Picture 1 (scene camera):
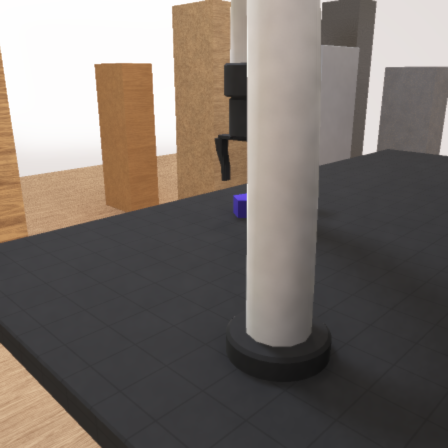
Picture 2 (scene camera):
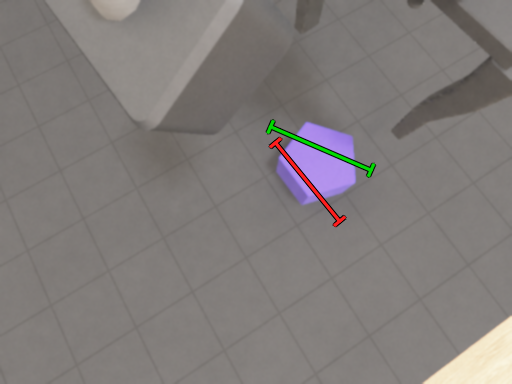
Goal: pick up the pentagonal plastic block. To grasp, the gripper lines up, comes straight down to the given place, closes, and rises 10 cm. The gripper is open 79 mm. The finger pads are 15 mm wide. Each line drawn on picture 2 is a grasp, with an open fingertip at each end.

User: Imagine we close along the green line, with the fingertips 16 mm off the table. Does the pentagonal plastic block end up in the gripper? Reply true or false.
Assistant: true
